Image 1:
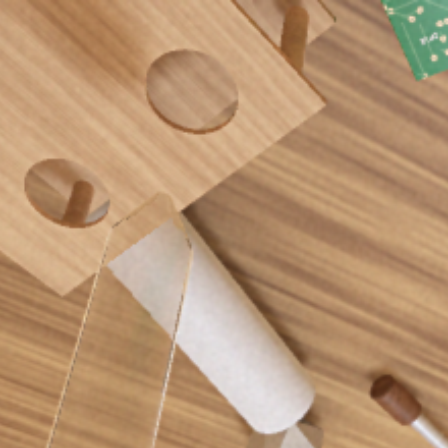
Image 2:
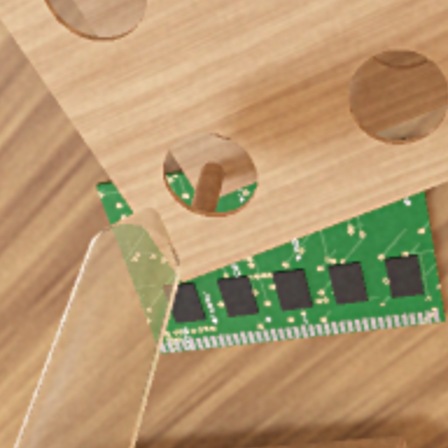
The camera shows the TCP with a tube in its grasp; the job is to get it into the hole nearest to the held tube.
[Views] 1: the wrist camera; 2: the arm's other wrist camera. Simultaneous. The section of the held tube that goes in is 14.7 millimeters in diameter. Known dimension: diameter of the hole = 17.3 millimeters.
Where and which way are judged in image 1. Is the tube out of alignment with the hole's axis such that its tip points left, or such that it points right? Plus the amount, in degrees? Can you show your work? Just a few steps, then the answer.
Tip at [162, 200]
50 mm back along its center line: [109, 415]
If it were straight, that would be at [108, 415]
The difference has a component of 0.4 px right
At about 6.92 px/mm, that's 0.4 / 6.92 = 0.1 mm
Its rear end leans asin(0.1 / 50) = 0° that way
Answer: 0 deg
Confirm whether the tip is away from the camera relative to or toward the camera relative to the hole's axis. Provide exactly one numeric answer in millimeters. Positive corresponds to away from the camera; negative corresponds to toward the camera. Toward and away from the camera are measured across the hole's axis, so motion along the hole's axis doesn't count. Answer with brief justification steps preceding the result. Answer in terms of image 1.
Image 1: tip at [162, 200], hole at [191, 93]
Image 2: tip at [149, 216], hole at [210, 176]
Let g be the gap along the axis, d the offset away from image 1's camera, and s the offset to the right in image 1
s ≈ -0.4 mm
In image 1 it looks 18.8 mm out along the axis: 0.57 g + 0.82 d = 18.8
In image 2 it looks 9.2 mm out along the axis: 0.54 g - 0.23 d + 0.81 s = 9.2
Solving: g = 21.1 mm, d = 8.2 mm
Answer: +8.2
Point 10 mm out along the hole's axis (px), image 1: [183, 125]
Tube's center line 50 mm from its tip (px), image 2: [83, 423]
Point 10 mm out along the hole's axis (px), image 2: [202, 206]
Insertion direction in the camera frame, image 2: [0.07, -0.71, 0.70]
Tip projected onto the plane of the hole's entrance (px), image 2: [170, 150]
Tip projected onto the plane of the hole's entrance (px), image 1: [180, 129]
